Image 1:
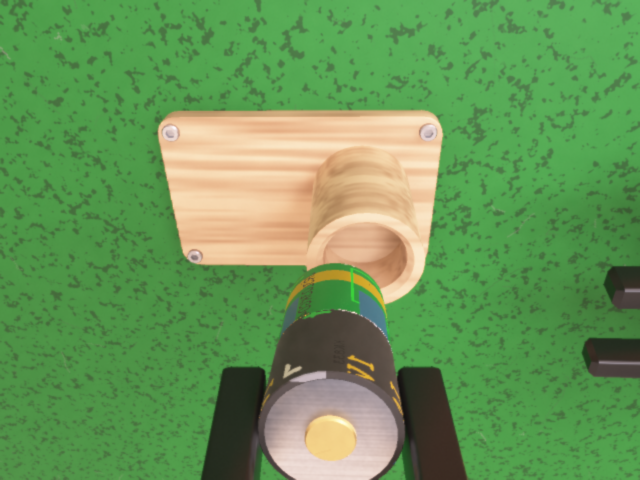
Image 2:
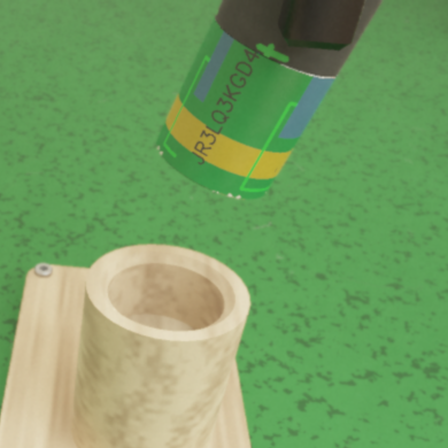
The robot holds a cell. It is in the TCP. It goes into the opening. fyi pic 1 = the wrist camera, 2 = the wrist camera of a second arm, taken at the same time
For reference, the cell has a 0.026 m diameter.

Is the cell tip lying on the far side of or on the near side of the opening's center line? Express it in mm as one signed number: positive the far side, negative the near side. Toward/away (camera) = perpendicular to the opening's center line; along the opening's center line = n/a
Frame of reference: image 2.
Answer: 9.8

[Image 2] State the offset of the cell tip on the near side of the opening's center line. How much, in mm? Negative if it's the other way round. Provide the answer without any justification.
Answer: -9.8

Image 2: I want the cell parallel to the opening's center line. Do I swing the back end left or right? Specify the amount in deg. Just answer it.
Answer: left, 16°

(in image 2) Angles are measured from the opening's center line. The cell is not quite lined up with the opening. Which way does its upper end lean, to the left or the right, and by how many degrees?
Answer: To the right, 16°
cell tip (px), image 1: (335, 307)
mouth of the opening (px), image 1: (365, 263)
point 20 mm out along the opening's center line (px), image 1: (367, 306)
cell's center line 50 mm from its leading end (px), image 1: (330, 436)
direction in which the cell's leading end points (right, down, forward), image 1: [0.05, -0.33, 0.94]
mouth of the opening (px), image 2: (167, 288)
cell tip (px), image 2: (211, 165)
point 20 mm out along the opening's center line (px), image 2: (182, 211)
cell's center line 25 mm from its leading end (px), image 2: (271, 53)
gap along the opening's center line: 26.7 mm
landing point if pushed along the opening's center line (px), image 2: (189, 269)
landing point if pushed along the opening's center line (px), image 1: (336, 248)

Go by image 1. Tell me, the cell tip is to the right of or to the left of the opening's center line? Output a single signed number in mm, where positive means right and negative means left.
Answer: -8.8

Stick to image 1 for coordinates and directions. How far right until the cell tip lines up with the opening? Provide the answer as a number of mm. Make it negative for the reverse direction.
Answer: 8.8
